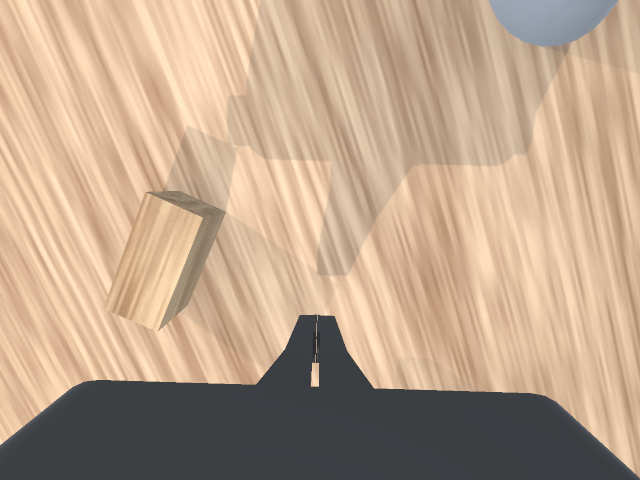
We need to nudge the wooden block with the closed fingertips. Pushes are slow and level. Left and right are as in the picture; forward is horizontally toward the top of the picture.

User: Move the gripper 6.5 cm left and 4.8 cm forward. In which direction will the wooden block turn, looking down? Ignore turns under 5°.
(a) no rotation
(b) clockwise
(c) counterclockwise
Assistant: c

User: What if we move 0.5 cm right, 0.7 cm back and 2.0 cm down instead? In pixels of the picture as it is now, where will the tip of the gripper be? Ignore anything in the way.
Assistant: [326, 324]

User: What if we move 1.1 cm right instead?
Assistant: [339, 328]

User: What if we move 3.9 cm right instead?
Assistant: [400, 329]

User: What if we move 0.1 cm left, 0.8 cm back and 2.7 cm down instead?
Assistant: [316, 320]

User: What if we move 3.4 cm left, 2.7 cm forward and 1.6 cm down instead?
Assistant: [249, 264]

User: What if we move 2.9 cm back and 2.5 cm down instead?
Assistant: [317, 356]
